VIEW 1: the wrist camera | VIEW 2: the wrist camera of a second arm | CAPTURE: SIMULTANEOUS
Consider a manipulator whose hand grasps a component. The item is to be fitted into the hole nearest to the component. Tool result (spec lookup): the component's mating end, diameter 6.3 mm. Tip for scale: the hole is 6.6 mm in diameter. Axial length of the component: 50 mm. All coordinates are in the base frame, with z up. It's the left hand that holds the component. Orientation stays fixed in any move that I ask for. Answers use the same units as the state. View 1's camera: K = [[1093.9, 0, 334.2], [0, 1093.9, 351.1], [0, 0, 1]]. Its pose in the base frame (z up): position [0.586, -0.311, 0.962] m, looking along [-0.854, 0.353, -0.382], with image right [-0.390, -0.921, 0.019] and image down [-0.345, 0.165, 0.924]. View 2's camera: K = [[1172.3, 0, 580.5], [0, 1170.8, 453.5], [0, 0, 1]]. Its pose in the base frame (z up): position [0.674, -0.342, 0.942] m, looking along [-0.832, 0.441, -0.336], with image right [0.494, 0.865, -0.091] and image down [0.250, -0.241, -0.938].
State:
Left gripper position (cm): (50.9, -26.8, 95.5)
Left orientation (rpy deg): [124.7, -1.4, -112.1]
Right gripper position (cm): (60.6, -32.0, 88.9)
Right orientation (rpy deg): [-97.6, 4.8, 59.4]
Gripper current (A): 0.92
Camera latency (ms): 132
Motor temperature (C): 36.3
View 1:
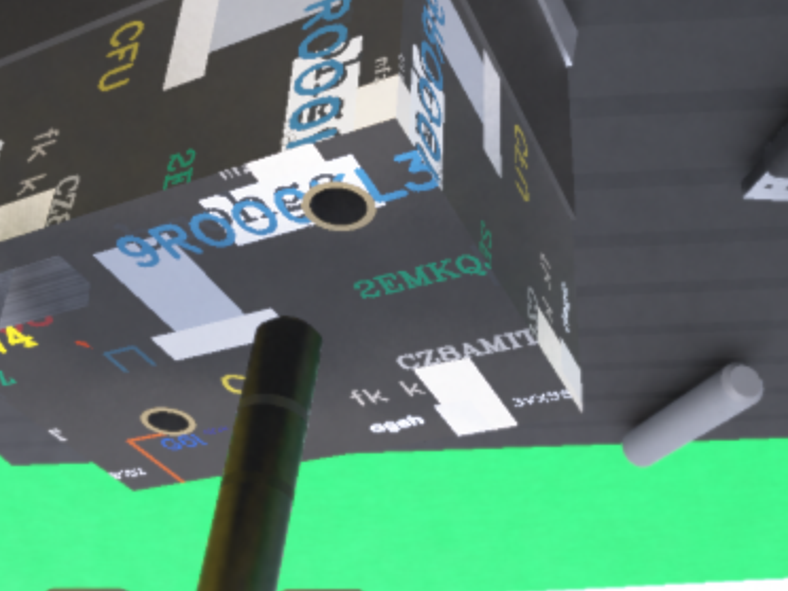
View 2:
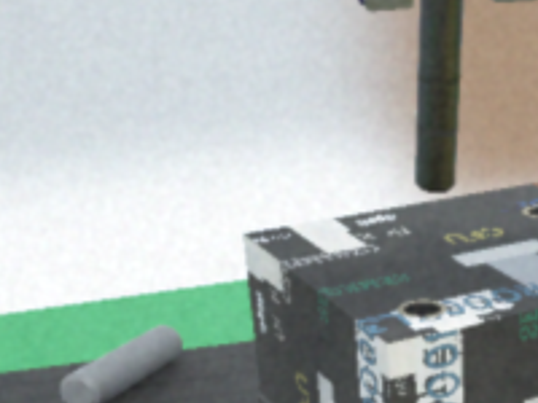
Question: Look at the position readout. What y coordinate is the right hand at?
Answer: -32.0

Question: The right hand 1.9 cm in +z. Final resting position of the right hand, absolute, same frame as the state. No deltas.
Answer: (60.6, -32.0, 90.8)

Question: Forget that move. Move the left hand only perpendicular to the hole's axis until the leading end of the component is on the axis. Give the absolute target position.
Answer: (49.8, -26.6, 95.7)
